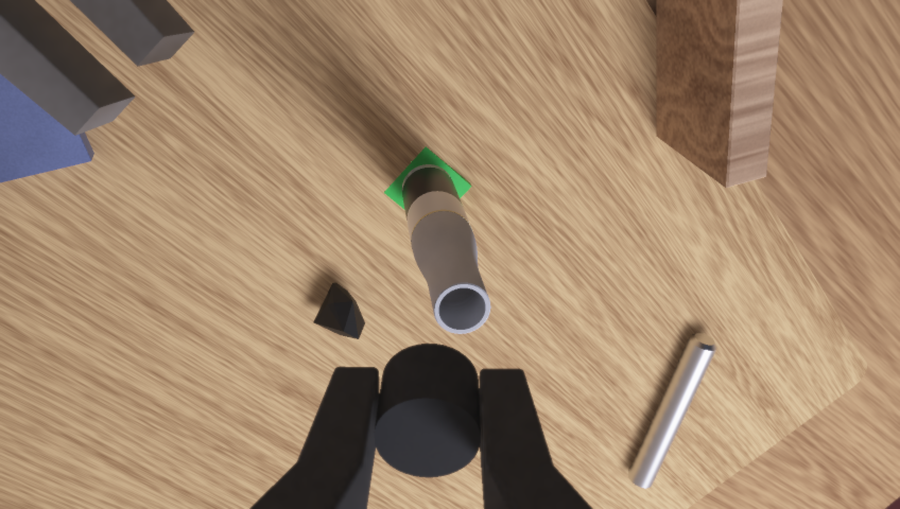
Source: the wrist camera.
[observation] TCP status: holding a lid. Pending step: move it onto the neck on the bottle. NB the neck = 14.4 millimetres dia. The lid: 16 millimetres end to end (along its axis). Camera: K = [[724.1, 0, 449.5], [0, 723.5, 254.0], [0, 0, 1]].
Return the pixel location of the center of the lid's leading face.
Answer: x=430, y=381

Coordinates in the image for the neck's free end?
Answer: x=462, y=309

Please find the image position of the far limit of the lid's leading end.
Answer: x=439, y=417

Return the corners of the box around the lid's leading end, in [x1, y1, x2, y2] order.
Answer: [382, 342, 478, 417]

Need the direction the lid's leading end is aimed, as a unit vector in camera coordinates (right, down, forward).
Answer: [0.01, -0.50, 0.87]

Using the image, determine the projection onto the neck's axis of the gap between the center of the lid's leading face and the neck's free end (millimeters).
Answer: 40.6

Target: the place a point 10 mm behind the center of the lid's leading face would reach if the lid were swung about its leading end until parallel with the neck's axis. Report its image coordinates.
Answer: x=435, y=412

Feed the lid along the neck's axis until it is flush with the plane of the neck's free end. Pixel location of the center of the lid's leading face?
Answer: x=414, y=288

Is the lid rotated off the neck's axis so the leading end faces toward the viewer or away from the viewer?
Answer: toward

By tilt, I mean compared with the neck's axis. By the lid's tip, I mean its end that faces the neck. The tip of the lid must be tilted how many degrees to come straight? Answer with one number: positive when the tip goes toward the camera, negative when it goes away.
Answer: -5°

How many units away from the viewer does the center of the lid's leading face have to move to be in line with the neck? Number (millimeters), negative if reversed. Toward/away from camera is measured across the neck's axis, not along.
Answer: 8.4

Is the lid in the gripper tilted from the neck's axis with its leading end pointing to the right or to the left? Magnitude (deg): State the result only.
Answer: 8° right

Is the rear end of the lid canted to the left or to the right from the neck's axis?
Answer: left
